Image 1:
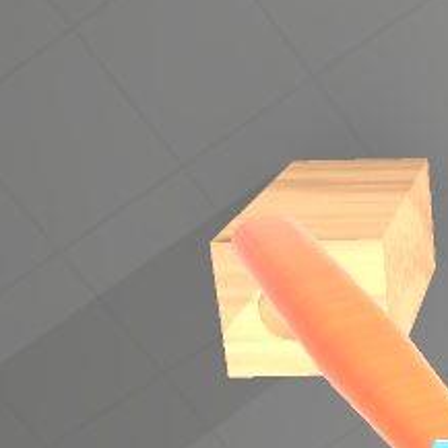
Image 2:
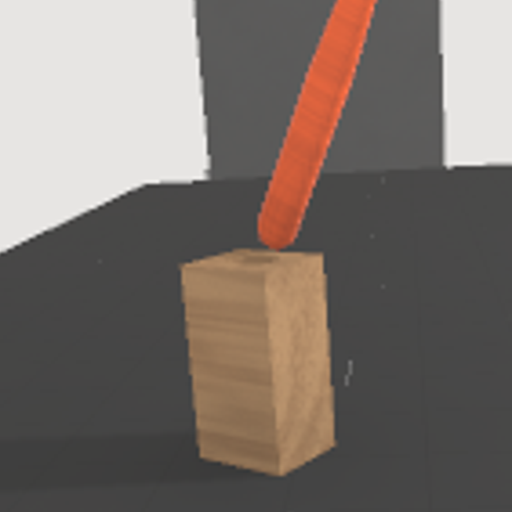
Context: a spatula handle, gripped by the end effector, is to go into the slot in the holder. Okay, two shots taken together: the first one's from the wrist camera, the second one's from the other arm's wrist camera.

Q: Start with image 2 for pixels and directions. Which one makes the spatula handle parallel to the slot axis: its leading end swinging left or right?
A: right

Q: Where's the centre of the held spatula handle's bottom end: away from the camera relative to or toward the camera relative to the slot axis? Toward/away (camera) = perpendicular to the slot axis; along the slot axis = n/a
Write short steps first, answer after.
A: Image 2: leading end at (271, 242), slot at (251, 260)
Image 1: leading end at (262, 233), slot at (303, 309)
Let g be the gap along the axis, d the offset away from image 2's camera, and s the offset to the right in image 2
s ≈ 6.0 mm
In image 2 it looks 4.6 mm out along the axis: 0.98 g + 0.18 d = 4.6
In image 1 it looks -13.0 mm across the axis (right is positive): -0.97 d + 0.24 s = -13.0
Solving: g = 2.0 mm, d = 14.9 mm
Answer: away

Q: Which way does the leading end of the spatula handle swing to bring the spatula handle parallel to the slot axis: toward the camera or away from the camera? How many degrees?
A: toward, 22 degrees
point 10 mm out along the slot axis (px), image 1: (289, 331)
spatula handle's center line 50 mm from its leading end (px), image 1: (354, 341)
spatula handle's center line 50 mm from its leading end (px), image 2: (326, 87)
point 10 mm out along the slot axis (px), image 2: (248, 224)
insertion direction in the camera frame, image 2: [0.06, 0.96, 0.26]
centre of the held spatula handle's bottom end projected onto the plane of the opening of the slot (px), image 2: (272, 249)
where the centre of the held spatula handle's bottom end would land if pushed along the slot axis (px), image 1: (265, 229)
